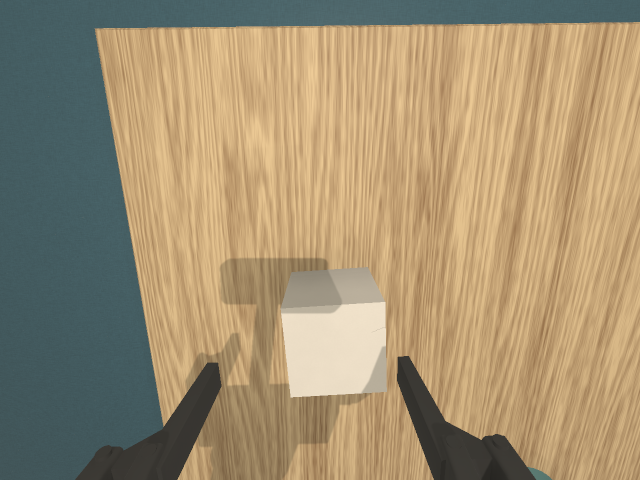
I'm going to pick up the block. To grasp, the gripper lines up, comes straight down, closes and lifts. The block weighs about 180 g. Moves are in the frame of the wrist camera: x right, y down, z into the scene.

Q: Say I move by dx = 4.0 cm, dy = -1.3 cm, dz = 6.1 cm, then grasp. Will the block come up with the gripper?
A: No.
